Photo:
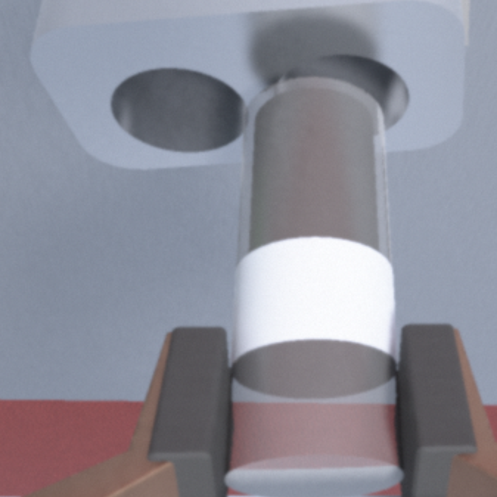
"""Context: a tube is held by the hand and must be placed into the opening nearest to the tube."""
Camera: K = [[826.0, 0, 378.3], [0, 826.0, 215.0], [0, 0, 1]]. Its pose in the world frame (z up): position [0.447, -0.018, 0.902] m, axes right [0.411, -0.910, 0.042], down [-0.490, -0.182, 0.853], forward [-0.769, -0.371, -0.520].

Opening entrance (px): (341, 101)
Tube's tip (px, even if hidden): (314, 119)
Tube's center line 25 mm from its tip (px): (314, 224)
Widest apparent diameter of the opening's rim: 135 px
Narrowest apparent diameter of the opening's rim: 87 px
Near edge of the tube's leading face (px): (312, 77)
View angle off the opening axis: 51°
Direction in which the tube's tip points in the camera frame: [-0.04, -0.85, 0.52]
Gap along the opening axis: 7.5 mm
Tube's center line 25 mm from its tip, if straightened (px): (314, 224)
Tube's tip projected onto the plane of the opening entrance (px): (314, 90)

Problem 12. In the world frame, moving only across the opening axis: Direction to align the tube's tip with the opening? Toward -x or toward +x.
-x

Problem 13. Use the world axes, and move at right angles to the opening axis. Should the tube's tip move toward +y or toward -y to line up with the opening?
-y

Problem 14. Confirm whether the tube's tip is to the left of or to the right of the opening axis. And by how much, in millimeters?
Left, 5.8 mm

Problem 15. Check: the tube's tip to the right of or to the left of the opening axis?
Left

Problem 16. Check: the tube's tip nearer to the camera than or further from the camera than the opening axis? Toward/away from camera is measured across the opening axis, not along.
Nearer

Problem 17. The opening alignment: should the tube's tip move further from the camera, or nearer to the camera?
Further

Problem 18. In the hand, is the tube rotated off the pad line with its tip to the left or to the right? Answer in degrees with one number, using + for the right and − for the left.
0

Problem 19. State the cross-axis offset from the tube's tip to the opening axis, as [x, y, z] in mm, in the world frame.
[-1.1, -6.6, 0.0]

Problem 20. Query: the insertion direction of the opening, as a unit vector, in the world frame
[0.00, 0.00, -1.00]
